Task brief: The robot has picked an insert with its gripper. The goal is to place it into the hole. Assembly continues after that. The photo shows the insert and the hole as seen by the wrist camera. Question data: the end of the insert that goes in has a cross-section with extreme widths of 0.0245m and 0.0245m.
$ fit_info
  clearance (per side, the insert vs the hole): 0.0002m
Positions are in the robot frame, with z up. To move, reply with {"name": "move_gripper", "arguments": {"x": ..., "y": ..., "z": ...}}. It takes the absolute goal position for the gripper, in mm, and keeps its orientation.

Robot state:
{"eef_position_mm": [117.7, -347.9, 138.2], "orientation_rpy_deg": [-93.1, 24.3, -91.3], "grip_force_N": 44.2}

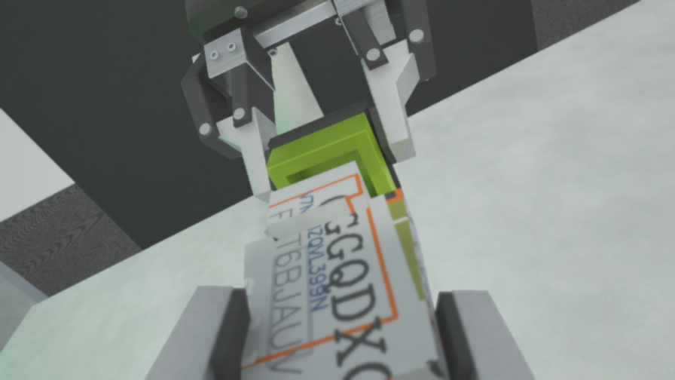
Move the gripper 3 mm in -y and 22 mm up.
{"name": "move_gripper", "arguments": {"x": 117.7, "y": -350.9, "z": 160.2}}
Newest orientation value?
[-93.1, 24.3, -91.3]
